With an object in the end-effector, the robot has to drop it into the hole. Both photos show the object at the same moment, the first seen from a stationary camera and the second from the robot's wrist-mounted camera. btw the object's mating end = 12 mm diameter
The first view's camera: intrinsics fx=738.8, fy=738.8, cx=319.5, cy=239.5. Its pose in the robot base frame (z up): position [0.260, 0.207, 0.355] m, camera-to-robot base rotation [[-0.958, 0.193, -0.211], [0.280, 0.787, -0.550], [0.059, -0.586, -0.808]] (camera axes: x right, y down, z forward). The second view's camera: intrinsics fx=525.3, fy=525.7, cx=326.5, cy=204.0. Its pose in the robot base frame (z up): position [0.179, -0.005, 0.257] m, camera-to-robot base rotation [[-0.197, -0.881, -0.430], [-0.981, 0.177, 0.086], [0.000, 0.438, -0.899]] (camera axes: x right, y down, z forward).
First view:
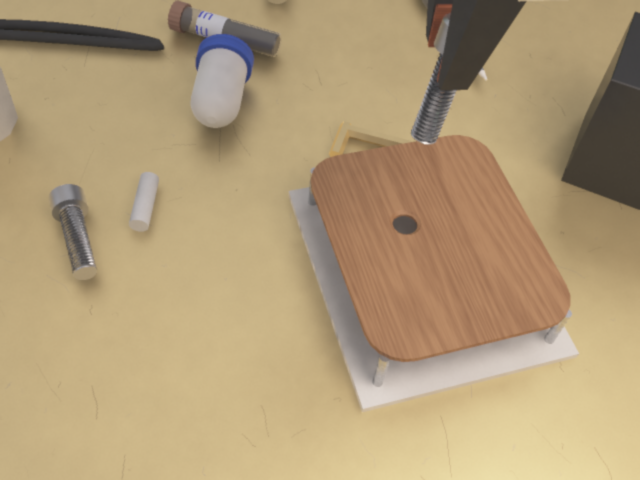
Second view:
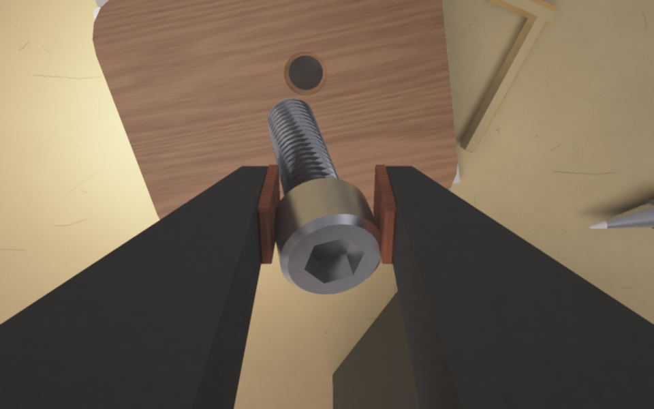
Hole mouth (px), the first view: [405, 222]
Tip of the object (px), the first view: [423, 137]
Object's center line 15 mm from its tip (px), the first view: [434, 107]
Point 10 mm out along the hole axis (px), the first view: [408, 209]
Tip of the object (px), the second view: [290, 118]
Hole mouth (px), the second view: [305, 73]
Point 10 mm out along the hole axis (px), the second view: [304, 80]
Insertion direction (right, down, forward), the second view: [0.00, -0.44, 0.90]
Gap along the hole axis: 0.0621 m
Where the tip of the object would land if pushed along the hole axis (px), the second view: [301, 67]
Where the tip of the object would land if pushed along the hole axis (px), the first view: [401, 225]
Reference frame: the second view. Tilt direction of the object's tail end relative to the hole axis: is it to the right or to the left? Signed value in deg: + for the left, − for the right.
-11.4
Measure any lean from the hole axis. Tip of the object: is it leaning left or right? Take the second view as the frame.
Left.
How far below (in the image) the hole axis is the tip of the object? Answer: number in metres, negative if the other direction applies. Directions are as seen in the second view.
-0.0021
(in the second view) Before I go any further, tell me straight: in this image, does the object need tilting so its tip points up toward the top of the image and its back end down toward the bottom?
No
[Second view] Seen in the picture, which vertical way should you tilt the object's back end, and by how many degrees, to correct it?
Up, 10.7°
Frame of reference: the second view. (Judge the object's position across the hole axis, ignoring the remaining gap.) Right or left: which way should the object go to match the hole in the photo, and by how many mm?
Right, 1.6 mm
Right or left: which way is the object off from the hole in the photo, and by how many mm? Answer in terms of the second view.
Left, 1.6 mm
